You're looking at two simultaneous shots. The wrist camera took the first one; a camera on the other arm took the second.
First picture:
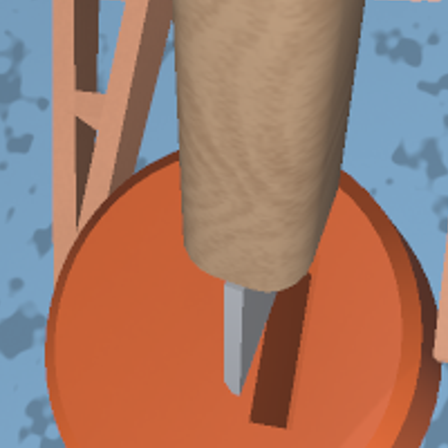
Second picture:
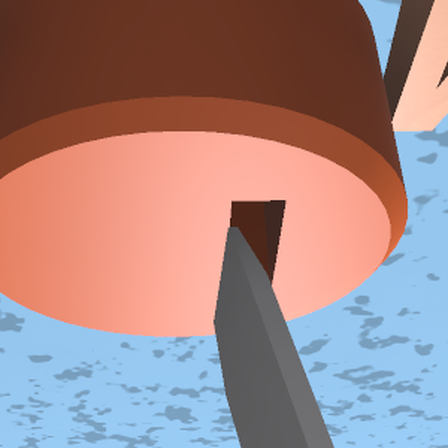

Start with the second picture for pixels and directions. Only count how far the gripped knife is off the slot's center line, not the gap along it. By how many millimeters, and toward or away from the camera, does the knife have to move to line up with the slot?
1 mm toward the camera.
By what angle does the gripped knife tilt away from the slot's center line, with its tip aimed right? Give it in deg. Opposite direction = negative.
-12
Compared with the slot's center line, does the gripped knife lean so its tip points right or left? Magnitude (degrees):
12 deg left
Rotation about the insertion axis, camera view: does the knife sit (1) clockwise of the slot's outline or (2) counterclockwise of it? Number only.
1
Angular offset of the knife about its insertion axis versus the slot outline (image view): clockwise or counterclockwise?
clockwise
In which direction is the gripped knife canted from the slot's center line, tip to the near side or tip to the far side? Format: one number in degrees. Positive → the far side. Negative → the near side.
16
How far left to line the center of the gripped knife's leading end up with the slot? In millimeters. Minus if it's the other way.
-3
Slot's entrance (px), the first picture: (285, 336)
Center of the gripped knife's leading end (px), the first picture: (255, 339)
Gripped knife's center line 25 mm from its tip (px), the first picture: (260, 248)
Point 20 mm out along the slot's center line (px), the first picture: (244, 314)
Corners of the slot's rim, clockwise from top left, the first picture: (279, 248), (320, 255), (291, 429), (249, 422)
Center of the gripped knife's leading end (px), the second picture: (225, 276)
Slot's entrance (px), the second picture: (252, 250)
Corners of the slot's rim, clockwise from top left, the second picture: (231, 200), (286, 200), (270, 292), (224, 293)
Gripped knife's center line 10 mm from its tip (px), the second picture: (251, 355)
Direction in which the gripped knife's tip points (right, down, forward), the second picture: [-0.22, -0.52, 0.83]
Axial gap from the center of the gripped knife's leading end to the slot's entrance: 2 mm
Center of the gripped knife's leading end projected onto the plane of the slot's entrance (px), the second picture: (224, 255)
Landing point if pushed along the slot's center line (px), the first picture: (260, 341)
